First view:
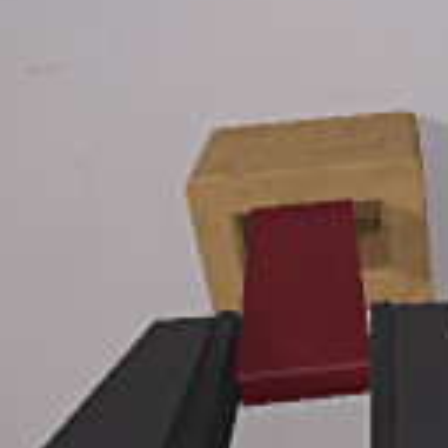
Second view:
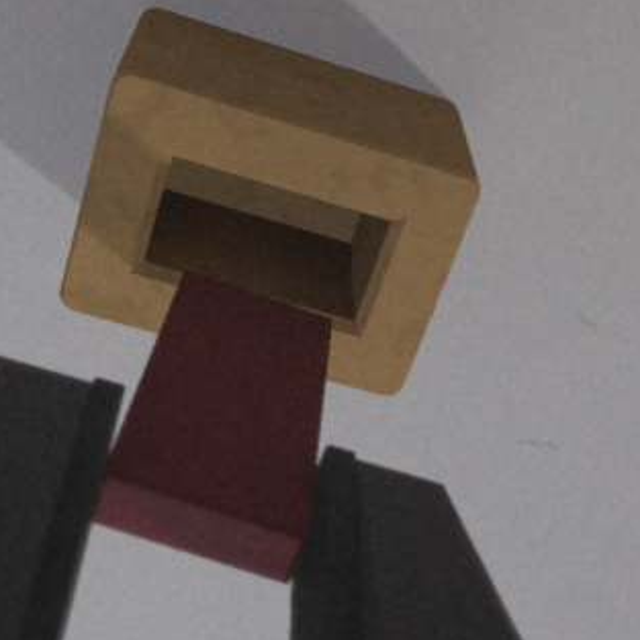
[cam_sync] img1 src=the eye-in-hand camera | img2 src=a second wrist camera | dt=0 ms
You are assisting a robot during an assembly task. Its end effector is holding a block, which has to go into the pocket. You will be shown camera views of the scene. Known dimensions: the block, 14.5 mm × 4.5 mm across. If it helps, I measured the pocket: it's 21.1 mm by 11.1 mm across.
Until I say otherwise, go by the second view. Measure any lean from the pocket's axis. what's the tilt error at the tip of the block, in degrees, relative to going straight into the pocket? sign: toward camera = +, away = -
-4°
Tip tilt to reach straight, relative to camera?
4° toward the camera.
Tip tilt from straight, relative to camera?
4° away from the camera.
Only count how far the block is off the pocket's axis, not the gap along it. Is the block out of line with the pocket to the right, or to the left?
left
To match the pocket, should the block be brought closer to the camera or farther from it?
Closer
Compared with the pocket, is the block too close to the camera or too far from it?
Too far
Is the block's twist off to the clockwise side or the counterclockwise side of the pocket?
clockwise
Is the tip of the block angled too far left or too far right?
Too far right
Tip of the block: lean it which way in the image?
Left
